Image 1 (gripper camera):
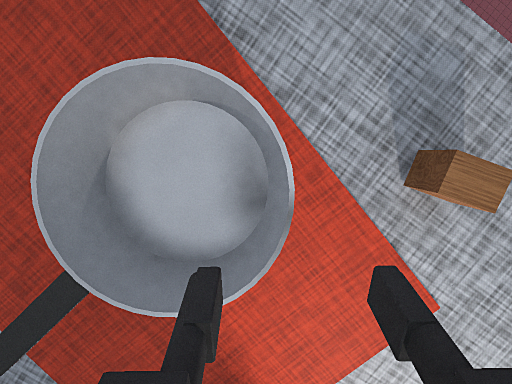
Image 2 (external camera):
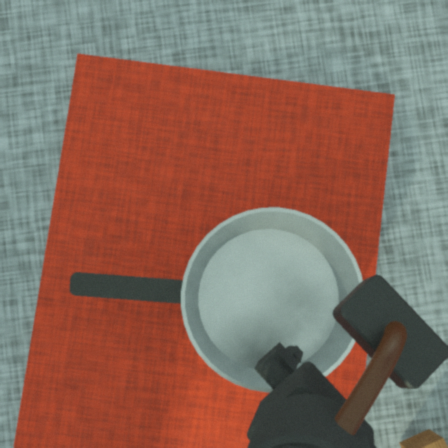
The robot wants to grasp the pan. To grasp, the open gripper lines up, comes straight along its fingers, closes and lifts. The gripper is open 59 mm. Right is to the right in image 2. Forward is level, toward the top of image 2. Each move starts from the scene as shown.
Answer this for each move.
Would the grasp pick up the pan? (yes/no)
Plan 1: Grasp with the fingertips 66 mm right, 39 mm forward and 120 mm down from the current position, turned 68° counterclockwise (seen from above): no
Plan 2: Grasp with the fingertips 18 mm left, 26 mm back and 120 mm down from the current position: no
